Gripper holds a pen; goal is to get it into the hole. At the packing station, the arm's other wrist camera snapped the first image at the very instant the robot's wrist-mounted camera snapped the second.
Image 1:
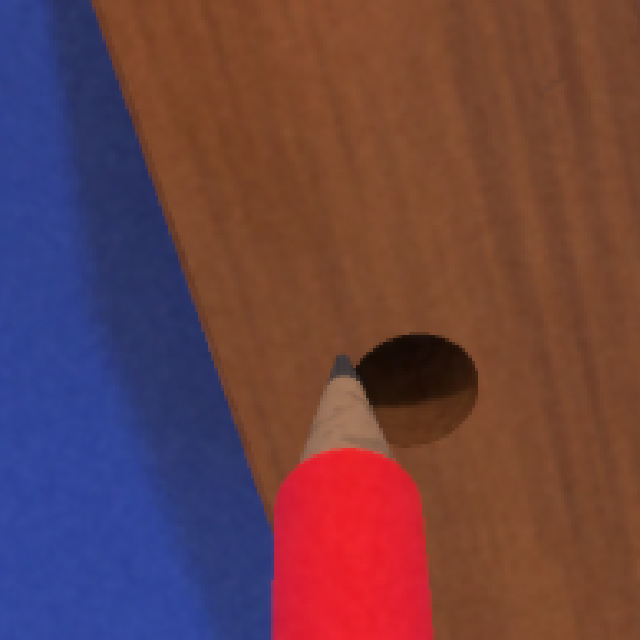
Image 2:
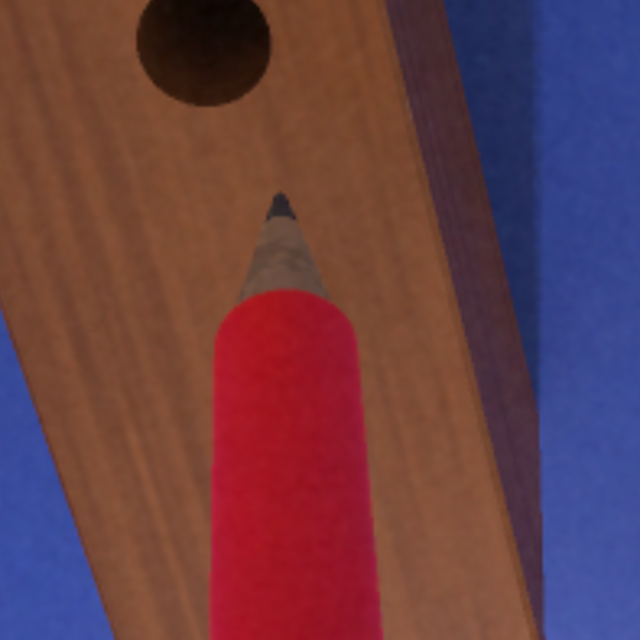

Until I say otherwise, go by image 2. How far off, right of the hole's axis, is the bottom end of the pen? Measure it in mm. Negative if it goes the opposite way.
7.8
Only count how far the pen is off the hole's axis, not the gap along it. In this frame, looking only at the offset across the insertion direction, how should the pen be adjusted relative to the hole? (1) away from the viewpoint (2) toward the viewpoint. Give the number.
2
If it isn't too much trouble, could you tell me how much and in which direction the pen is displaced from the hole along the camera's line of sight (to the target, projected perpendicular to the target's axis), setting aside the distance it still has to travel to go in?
6.1 mm away from the camera
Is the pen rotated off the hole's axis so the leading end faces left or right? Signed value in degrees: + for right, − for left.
-7
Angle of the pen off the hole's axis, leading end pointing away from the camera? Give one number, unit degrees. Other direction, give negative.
-3
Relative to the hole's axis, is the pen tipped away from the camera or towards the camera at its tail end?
Away
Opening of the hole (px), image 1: (413, 391)
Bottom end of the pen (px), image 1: (342, 359)
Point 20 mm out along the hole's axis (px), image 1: (459, 562)
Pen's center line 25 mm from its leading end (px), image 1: (350, 568)
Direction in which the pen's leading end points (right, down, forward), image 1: [0.01, -0.54, 0.84]
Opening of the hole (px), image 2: (203, 43)
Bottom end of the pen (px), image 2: (280, 198)
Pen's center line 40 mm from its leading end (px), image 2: (293, 567)
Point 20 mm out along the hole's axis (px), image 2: (164, 156)
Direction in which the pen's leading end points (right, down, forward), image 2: [0.01, -0.54, 0.84]
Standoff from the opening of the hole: 7.9 mm
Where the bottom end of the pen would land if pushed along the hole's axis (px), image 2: (290, 152)
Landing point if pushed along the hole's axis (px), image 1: (328, 298)
